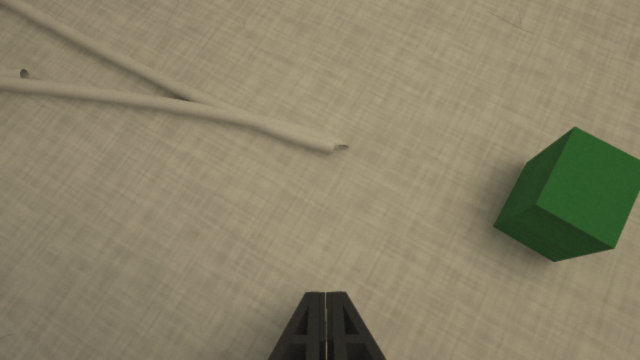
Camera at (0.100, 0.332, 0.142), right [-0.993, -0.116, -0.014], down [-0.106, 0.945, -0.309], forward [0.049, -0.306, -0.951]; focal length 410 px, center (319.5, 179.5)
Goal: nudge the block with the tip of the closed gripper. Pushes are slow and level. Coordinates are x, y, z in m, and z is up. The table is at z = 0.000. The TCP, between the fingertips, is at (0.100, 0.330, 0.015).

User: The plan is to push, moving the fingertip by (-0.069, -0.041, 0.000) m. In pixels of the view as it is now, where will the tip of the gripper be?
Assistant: (558, 199)

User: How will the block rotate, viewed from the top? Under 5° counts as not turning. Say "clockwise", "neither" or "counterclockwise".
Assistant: clockwise

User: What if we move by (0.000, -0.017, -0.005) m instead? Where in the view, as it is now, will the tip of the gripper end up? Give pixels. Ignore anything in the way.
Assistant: (332, 252)

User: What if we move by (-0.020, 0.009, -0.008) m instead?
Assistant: (387, 344)

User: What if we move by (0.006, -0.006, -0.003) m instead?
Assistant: (307, 285)

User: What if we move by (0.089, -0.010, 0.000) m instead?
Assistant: (47, 240)
